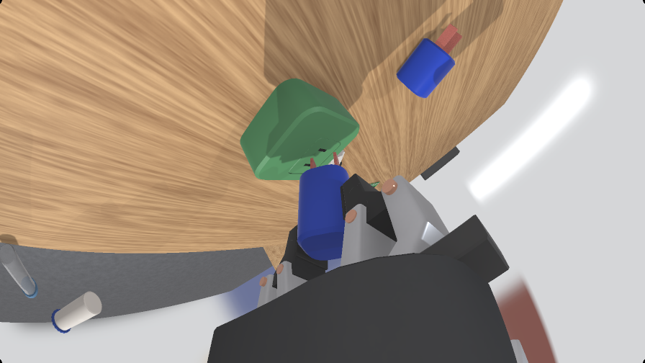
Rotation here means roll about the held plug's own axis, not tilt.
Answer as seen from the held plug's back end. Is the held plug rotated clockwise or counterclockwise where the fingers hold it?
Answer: clockwise
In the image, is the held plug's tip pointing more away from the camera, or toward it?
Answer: away
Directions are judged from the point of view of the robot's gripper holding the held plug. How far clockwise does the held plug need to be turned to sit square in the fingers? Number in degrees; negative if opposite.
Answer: -32
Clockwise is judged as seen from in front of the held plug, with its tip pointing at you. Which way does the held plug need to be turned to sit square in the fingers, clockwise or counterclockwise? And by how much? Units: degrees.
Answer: clockwise, 32°
